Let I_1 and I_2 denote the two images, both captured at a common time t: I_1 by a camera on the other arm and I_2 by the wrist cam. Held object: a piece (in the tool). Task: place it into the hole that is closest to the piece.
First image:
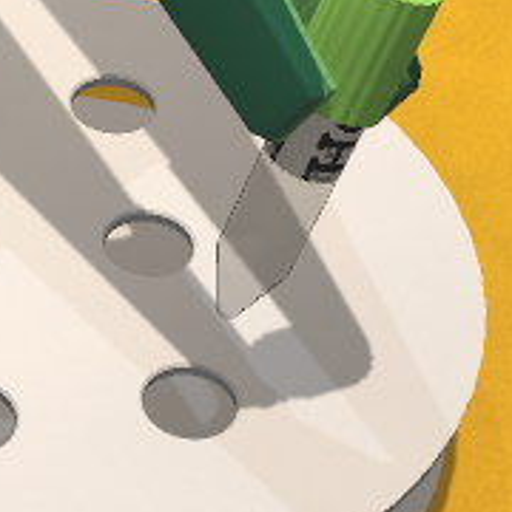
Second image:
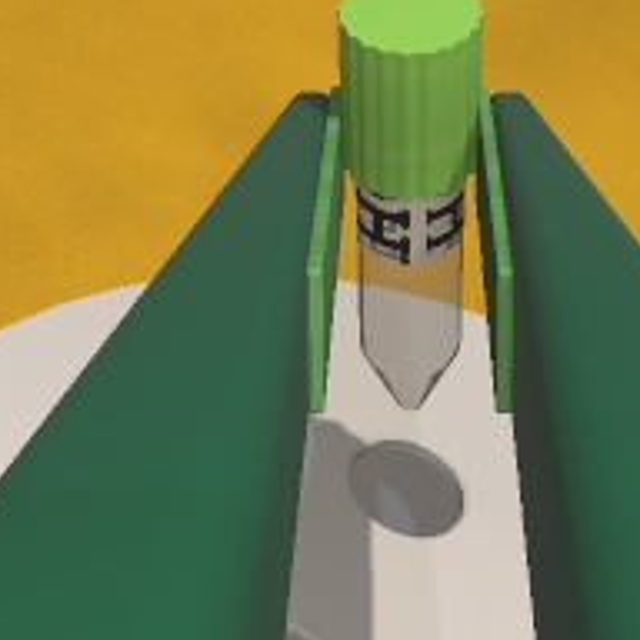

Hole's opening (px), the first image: [190, 400]
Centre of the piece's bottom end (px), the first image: [225, 313]
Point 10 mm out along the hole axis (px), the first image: [202, 344]
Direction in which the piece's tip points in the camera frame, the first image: [-0.30, 0.70, 0.65]
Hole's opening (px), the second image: [408, 485]
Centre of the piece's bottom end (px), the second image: [410, 401]
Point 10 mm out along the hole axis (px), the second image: [443, 416]
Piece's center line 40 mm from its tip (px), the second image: [410, 51]
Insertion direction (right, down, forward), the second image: [-0.32, 0.76, 0.56]
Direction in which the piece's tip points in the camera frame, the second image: [0.00, 0.80, 0.60]
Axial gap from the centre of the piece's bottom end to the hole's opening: 12 mm
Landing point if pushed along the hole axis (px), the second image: [369, 485]
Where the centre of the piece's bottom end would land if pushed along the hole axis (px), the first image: [210, 382]

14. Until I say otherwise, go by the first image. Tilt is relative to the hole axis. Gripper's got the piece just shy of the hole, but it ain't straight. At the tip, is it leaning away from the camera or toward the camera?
Toward

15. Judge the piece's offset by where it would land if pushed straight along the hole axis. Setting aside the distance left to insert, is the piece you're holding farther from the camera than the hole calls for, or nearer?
Farther

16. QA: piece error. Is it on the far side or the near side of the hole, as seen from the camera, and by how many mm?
Far side, 4 mm

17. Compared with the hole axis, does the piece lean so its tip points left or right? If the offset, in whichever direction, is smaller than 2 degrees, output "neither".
Left

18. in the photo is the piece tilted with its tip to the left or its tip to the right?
left
